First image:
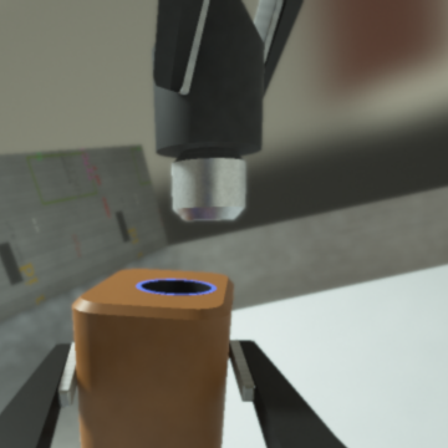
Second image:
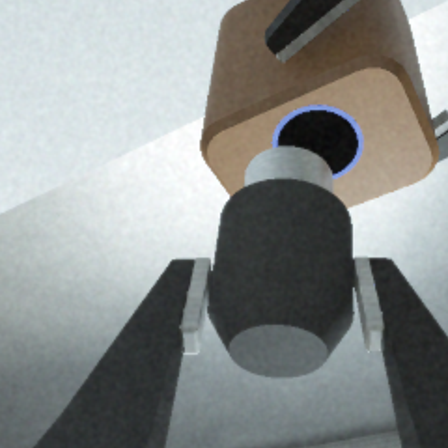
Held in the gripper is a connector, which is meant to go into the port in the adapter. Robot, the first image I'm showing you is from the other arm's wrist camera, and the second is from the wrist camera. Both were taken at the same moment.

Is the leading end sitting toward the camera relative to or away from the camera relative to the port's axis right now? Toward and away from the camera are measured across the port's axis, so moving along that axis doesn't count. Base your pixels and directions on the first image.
Away

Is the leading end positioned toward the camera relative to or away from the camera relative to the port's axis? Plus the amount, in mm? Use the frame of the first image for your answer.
Away, 2 mm

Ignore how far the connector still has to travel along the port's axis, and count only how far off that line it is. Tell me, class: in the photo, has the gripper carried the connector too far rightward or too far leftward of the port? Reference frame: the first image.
It has carried it too far rightward.

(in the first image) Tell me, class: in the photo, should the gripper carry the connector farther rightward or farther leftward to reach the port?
It should carry it farther leftward.

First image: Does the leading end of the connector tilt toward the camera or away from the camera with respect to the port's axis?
Toward

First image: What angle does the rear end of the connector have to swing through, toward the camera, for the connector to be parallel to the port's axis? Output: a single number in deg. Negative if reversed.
4.3

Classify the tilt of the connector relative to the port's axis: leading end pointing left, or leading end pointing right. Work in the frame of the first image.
Right

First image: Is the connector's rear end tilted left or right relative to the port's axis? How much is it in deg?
Left, 3.3 deg

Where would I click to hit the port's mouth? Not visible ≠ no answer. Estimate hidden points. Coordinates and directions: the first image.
(176, 286)

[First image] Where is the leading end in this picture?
(209, 219)

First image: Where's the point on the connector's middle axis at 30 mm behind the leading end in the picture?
(208, 65)

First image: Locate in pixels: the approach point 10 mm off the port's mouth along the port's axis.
(177, 242)

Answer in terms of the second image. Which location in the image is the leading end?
(289, 171)

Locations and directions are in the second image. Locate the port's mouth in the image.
(317, 145)

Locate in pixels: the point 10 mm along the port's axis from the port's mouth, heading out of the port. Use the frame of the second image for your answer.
(318, 175)

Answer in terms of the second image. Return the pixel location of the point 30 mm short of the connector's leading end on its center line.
(281, 302)

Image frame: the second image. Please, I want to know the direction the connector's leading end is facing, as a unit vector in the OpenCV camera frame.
[0.02, -0.80, 0.60]

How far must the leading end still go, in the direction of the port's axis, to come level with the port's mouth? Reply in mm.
15 mm

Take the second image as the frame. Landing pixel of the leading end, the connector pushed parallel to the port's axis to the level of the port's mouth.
(290, 125)

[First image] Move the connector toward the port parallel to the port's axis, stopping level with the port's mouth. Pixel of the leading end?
(205, 286)

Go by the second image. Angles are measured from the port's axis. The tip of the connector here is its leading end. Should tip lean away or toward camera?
away
